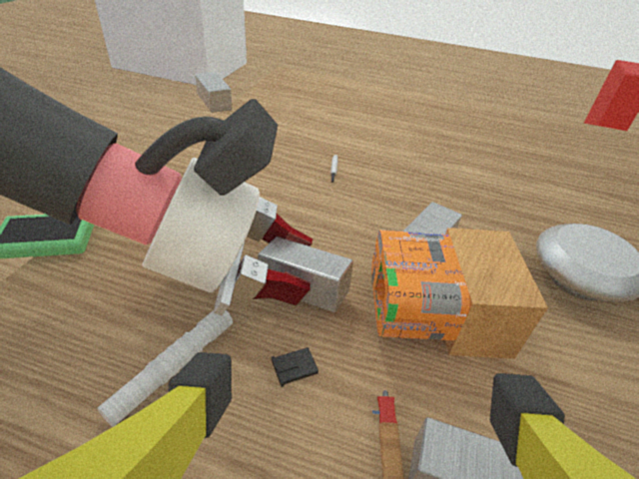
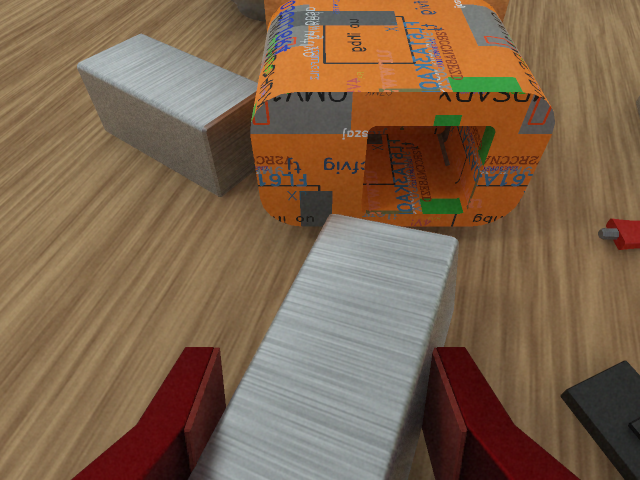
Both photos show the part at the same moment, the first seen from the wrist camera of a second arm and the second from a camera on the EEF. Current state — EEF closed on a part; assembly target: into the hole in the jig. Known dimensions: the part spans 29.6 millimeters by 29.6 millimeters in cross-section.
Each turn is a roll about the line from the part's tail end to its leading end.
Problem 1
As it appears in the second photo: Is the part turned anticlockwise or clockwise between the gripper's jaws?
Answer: Anticlockwise
